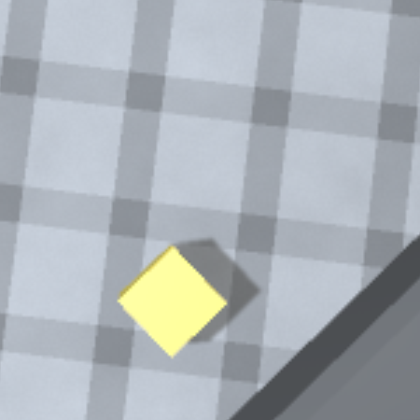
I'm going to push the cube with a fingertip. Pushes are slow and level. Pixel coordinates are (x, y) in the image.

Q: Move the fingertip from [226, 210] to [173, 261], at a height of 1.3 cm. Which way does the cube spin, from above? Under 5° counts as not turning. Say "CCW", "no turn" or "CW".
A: CCW
